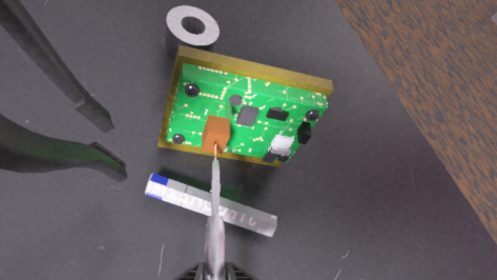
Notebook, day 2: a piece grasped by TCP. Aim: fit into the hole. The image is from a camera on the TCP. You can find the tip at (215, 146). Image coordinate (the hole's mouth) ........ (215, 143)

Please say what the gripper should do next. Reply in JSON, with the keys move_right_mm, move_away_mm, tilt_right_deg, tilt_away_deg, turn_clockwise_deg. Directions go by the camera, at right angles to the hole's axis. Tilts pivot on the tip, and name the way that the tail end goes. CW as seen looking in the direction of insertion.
{"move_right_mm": 0.0, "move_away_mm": 0.2, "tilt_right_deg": 0, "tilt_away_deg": 0, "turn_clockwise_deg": 9}
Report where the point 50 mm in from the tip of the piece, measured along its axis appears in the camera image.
(215, 236)
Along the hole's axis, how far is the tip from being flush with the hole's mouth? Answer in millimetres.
1.8 mm
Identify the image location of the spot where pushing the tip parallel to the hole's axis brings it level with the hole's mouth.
(215, 143)
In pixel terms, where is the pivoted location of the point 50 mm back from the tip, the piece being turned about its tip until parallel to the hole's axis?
(215, 236)
